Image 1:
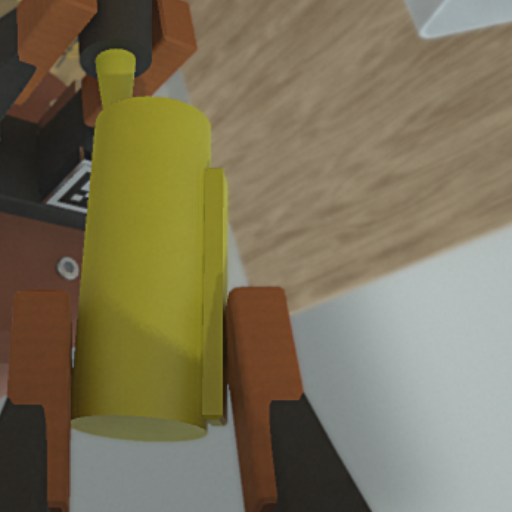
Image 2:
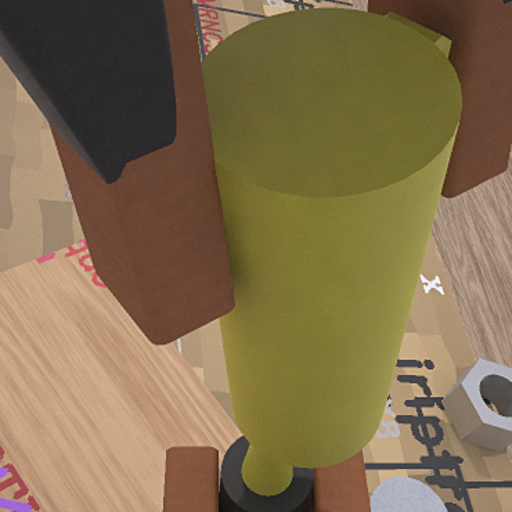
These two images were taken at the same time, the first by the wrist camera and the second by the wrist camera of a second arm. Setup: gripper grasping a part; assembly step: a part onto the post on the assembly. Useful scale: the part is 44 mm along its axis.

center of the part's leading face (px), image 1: x=152, y=126
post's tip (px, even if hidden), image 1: x=117, y=118
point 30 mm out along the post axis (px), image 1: x=122, y=305
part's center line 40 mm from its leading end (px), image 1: x=139, y=393
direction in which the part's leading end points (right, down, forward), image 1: [0.07, -0.87, 0.48]
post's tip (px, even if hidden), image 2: x=272, y=433
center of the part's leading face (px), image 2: x=307, y=397
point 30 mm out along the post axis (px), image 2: x=292, y=271
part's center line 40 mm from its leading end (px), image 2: x=319, y=144
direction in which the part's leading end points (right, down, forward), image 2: [0.08, 0.52, 0.85]
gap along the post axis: 2.2 mm
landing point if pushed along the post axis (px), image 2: x=305, y=405
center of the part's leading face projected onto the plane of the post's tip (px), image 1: x=152, y=114
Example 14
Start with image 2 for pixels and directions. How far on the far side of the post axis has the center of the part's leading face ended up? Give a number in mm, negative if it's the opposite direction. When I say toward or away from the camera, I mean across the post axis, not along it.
4.4
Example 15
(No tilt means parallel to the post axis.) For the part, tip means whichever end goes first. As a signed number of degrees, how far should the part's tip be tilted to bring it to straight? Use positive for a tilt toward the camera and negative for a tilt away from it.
+3.5°
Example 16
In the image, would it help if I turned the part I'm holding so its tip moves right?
No
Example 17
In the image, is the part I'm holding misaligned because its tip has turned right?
Yes
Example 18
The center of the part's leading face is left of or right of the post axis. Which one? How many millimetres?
right, 3.3 mm
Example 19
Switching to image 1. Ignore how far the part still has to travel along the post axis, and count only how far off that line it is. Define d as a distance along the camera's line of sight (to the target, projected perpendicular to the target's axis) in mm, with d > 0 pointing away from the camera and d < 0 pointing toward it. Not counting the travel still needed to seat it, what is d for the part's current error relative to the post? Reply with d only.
-0.7
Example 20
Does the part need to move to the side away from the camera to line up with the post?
Yes
